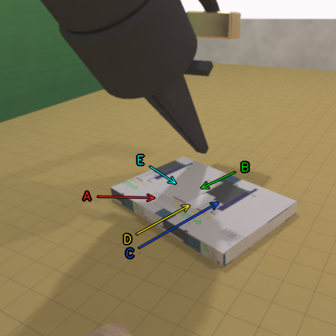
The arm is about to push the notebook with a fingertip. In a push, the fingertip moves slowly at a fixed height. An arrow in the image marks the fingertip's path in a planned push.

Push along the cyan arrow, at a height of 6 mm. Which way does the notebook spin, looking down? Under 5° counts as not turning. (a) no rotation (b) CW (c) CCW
a
